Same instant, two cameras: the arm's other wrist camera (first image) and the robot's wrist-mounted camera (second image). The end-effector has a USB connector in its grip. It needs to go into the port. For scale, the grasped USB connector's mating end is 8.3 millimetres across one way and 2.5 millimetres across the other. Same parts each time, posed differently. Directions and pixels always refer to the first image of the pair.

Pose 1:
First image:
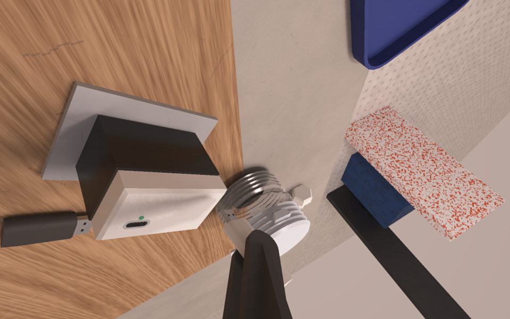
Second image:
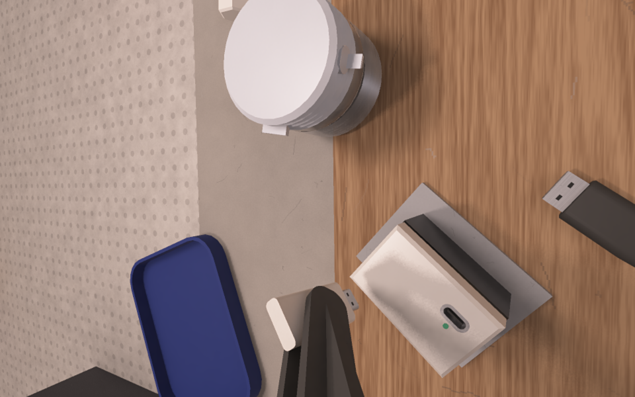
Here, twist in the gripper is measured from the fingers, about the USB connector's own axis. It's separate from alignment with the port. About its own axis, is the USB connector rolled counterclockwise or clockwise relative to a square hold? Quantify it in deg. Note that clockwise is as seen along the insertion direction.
clockwise, 11 degrees
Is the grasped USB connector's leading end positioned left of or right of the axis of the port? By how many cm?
right, 3.4 cm
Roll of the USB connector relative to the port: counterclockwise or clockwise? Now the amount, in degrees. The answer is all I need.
clockwise, 11 degrees
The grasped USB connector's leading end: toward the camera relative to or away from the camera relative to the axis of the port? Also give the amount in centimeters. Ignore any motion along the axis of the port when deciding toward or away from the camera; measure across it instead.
away, 0.4 cm
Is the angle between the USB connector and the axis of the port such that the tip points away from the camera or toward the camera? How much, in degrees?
toward, 4 degrees
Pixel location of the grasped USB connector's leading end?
(224, 211)
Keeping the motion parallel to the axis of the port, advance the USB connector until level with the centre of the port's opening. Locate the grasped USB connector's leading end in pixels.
(214, 192)
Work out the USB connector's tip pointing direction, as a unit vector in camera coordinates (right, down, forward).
[-0.62, -0.68, 0.40]
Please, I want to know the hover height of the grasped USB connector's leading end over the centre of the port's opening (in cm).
1.1 cm

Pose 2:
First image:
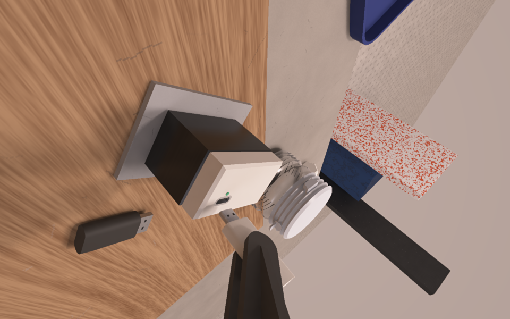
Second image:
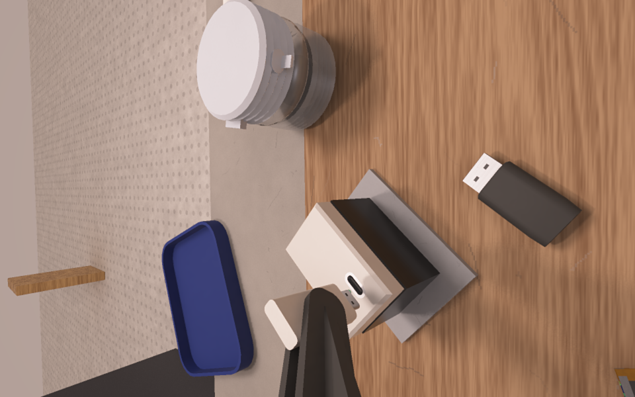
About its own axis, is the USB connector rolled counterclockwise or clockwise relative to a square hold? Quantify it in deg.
0 degrees
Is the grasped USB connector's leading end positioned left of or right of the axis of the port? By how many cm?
left, 0.2 cm
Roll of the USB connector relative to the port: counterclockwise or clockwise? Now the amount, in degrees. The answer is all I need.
0 degrees
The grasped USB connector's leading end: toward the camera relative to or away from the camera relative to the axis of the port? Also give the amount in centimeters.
toward, 0.4 cm
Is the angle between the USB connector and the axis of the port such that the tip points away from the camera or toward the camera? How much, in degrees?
toward, 3 degrees
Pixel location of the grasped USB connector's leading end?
(225, 211)
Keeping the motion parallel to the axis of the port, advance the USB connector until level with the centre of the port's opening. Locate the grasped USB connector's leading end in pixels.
(216, 201)
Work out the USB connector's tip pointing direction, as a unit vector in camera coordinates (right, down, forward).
[-0.62, -0.68, 0.40]
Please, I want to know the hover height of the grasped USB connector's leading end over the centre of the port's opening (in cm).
0.6 cm

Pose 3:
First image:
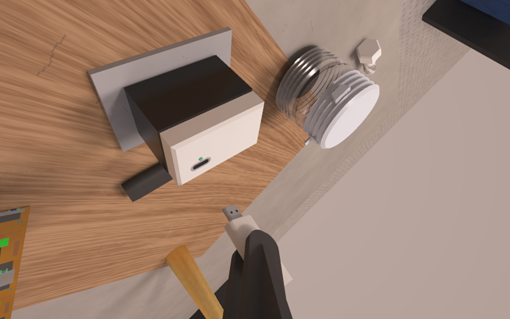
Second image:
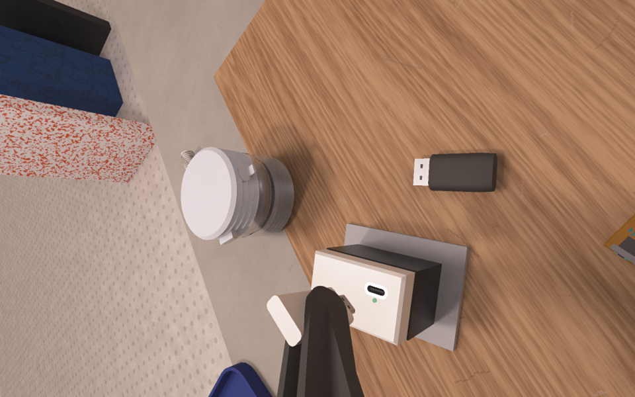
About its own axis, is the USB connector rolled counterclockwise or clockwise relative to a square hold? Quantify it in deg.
0 degrees
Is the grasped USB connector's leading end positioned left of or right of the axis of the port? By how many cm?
left, 0.2 cm
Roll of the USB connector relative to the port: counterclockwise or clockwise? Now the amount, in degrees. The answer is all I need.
clockwise, 36 degrees
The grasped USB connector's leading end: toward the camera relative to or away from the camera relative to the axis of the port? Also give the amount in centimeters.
toward, 0.1 cm
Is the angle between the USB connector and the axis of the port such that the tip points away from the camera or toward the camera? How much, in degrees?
toward, 4 degrees
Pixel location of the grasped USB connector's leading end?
(228, 206)
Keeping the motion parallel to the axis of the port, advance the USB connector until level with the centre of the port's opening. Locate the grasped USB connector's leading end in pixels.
(196, 166)
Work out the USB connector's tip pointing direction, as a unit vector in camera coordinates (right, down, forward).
[-0.55, -0.76, 0.35]
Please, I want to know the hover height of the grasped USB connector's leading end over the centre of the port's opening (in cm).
2.6 cm
